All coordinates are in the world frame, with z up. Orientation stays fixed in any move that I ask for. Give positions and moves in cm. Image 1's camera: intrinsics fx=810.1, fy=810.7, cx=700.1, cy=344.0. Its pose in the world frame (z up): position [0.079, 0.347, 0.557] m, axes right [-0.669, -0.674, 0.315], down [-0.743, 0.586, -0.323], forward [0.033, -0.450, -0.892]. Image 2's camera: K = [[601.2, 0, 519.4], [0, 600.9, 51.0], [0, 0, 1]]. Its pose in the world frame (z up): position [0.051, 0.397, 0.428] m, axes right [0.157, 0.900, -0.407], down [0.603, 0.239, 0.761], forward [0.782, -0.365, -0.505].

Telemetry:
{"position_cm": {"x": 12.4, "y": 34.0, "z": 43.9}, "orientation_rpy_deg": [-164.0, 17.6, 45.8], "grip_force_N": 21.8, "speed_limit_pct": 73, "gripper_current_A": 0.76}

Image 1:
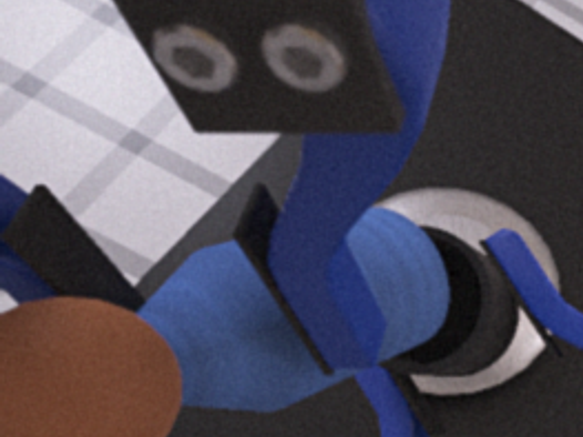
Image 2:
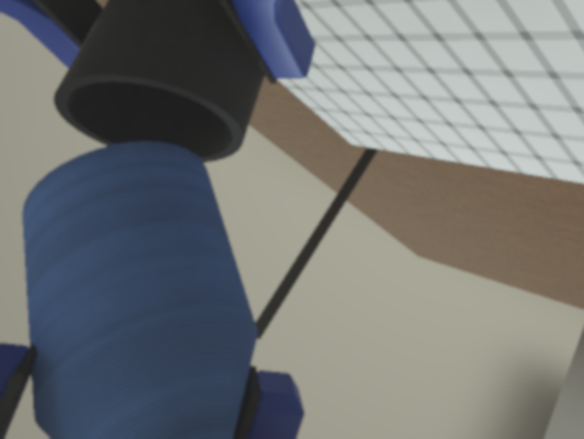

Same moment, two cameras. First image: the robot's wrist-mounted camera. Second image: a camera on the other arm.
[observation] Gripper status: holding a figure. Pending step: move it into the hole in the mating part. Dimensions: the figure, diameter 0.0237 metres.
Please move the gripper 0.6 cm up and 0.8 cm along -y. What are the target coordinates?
{"x": 12.4, "y": 33.2, "z": 44.5}

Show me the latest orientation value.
[-164.0, 17.6, 45.8]

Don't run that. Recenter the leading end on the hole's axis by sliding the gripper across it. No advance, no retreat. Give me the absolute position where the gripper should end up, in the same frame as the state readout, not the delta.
{"x": 12.2, "y": 34.1, "z": 43.8}
